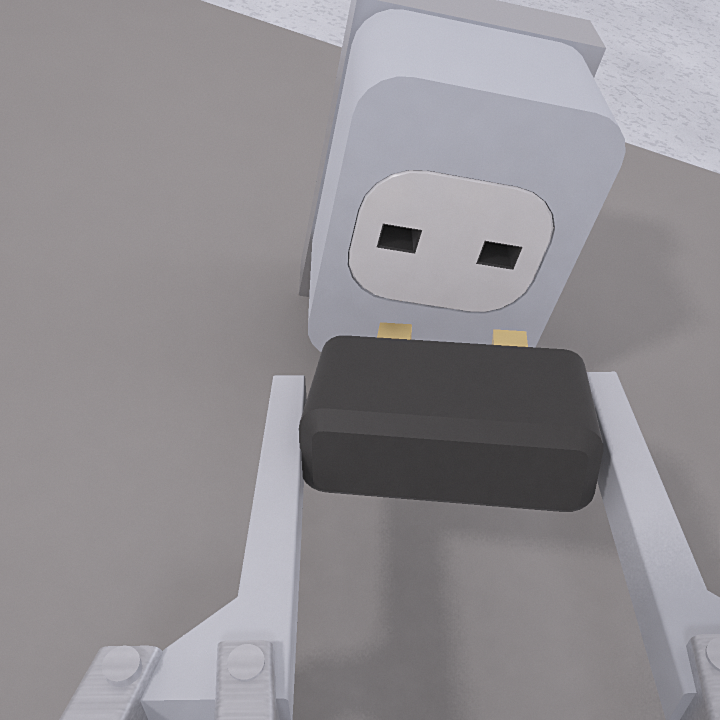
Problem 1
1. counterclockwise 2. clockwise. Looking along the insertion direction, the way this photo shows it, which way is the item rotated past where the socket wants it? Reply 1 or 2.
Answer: 1

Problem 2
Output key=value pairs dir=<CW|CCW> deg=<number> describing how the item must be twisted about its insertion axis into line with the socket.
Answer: dir=CW deg=12

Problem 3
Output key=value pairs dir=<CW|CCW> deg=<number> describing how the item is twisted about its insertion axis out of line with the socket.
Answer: dir=CCW deg=12

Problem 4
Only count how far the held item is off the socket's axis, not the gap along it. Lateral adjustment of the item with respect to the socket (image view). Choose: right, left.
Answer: Right

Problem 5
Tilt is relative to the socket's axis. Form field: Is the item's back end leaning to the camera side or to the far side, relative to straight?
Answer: The back end leans 13° to the camera side.

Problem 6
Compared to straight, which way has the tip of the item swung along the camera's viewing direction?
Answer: Away from the camera

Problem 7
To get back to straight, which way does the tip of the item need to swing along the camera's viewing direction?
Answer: Toward the camera

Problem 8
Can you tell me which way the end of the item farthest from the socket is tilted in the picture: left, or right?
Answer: Left

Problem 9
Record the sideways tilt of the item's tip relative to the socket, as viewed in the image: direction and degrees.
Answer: Right, 5°

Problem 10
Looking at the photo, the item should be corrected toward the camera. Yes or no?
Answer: Yes

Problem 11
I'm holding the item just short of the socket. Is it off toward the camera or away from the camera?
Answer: It's off away from the camera.
